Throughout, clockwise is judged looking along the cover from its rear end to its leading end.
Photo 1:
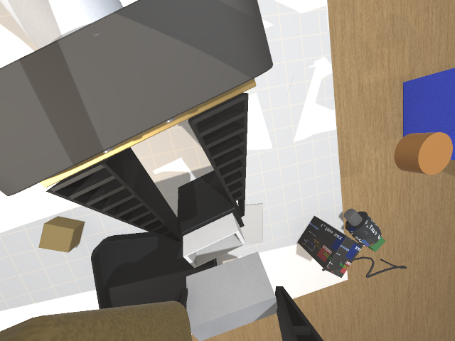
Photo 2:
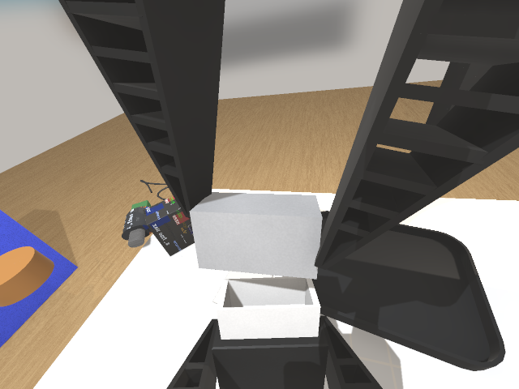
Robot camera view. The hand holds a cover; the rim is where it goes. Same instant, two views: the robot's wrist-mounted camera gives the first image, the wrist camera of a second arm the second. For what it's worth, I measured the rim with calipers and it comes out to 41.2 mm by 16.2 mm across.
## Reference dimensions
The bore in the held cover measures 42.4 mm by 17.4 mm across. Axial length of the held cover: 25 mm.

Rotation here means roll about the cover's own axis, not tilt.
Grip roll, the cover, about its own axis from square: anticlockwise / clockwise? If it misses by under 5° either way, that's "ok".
anticlockwise
